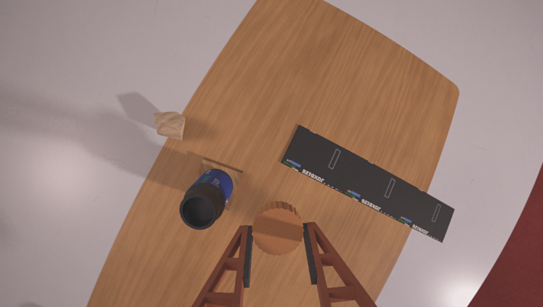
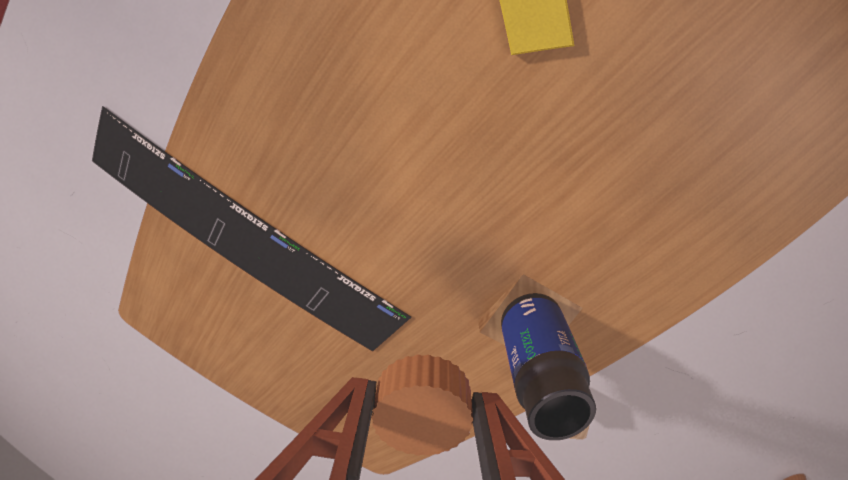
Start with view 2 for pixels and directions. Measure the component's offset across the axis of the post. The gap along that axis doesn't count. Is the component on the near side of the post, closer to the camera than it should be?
Yes

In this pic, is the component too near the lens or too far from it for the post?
Too near

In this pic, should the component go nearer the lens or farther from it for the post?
Farther

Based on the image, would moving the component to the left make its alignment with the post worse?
Yes

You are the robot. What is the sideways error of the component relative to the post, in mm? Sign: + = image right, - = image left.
-37 mm
